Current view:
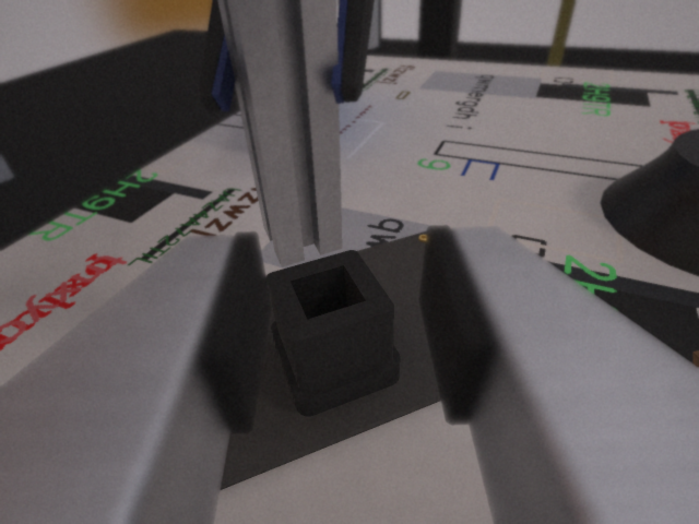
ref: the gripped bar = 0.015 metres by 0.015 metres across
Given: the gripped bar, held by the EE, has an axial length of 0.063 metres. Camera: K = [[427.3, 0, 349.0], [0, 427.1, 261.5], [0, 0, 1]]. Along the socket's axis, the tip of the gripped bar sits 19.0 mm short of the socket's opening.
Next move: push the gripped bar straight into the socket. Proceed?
No. Swing the gripped bar's rear end 8 degrees away from the viewer, pivoting on its tip. Shift the gripped bar 4.5 mm to the right and 0.5 mm away from the viewer. Then slide it straight in.
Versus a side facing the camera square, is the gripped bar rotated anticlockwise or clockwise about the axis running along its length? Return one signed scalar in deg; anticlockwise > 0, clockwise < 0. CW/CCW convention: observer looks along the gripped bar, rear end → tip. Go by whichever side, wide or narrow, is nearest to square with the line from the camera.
15
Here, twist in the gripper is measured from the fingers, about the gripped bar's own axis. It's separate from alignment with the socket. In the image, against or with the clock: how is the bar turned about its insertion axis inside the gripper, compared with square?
against the clock
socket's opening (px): (326, 290)
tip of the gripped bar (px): (301, 237)
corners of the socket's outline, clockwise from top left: (290, 281), (343, 265), (365, 300), (307, 319)
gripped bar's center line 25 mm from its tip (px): (291, 147)
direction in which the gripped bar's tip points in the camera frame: [0.00, 0.69, 0.73]
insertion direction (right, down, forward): [0.05, 0.78, 0.63]
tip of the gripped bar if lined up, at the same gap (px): (320, 233)
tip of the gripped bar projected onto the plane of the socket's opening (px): (310, 294)
